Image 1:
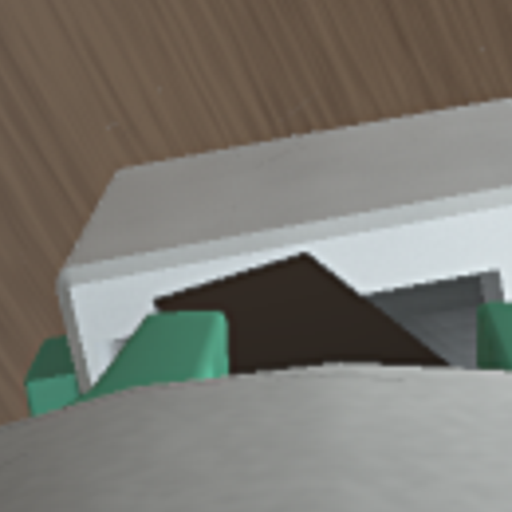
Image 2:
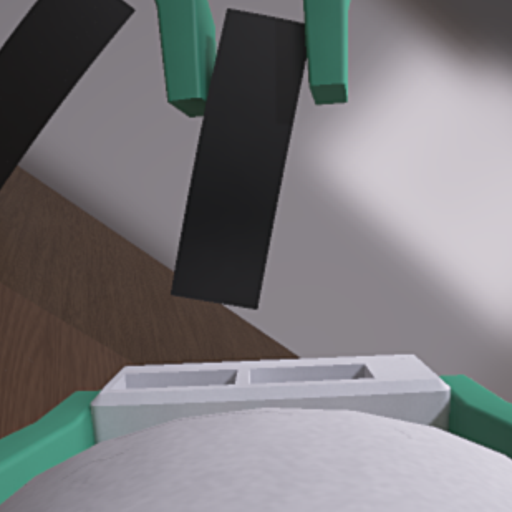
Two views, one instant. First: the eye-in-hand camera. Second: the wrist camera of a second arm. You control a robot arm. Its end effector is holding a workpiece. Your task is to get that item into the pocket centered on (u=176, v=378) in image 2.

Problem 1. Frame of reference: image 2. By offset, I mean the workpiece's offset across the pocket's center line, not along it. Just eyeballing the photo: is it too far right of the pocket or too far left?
It's too far right.
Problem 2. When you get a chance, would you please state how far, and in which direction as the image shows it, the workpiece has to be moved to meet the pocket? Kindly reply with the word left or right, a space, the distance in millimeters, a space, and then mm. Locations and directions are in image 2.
left 10.9 mm
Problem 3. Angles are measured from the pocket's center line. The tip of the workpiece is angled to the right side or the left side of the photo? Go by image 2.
It is angled to the left side.
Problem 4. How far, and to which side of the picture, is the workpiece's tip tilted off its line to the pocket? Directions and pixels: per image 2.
13° to the left
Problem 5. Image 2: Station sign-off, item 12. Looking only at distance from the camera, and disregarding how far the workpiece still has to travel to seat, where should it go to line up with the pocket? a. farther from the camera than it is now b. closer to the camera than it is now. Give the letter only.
b
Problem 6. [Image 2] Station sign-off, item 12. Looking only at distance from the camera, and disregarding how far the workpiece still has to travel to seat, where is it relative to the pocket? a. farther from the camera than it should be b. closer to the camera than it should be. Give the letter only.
a
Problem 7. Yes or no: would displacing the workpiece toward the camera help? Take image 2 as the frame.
Yes
